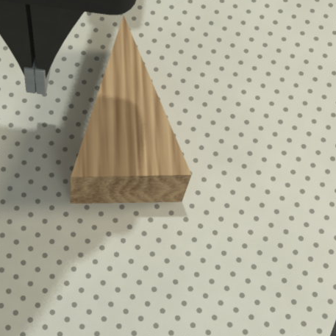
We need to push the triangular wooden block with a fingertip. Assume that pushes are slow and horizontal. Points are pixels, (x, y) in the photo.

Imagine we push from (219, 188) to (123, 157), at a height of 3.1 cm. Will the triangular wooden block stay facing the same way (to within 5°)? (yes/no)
no
